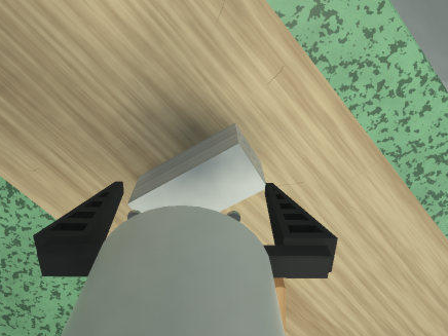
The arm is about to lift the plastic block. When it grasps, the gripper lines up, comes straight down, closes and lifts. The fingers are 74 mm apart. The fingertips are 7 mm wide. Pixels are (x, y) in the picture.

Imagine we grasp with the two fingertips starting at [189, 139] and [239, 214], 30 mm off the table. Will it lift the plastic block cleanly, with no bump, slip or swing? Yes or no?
Yes
